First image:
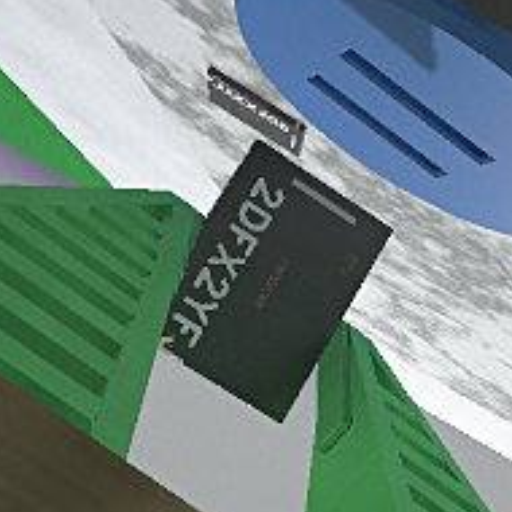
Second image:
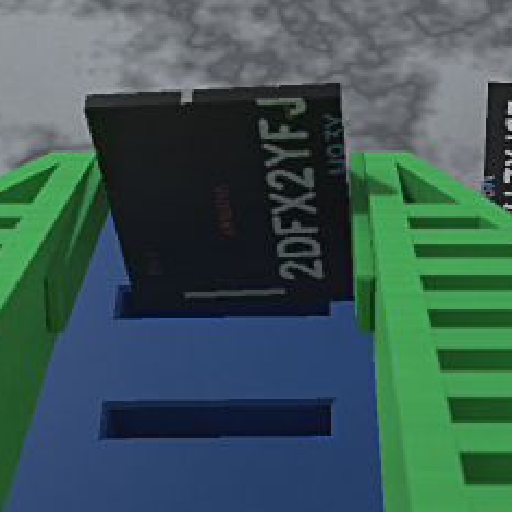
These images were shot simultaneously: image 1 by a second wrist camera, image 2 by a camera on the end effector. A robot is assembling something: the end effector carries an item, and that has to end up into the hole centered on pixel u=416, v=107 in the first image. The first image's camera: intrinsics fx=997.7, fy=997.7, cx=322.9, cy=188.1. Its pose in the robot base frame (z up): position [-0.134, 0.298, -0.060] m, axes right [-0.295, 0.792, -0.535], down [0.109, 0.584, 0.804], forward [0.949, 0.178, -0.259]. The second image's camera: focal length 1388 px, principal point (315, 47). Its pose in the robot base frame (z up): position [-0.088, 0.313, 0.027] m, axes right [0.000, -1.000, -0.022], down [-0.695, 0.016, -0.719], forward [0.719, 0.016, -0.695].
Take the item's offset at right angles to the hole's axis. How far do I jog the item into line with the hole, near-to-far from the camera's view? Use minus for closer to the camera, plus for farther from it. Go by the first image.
-4 mm
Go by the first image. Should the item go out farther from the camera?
No
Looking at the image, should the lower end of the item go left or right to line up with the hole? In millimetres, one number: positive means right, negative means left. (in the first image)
5
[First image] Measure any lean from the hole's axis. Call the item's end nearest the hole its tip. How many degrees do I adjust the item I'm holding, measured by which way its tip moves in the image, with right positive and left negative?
2.5°
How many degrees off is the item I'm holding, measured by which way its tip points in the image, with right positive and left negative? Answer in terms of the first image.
-2.5°
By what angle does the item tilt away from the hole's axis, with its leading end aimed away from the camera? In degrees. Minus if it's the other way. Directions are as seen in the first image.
-0.5
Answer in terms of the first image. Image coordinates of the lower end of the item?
(324, 184)
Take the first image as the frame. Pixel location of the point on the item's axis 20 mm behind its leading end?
(253, 303)
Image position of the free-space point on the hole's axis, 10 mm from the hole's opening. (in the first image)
(380, 163)
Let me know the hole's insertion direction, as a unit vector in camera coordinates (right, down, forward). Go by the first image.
[0.54, -0.80, 0.26]
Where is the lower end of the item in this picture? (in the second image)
(246, 298)
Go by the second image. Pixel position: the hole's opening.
(218, 419)
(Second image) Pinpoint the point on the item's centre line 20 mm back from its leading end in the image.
(226, 178)
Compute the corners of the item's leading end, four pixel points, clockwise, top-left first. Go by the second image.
(138, 294), (355, 285), (356, 301), (136, 310)
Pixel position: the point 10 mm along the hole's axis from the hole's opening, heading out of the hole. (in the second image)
(212, 370)
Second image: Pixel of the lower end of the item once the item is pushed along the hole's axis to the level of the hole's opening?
(254, 378)
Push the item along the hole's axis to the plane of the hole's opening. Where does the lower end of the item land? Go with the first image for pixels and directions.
(382, 98)
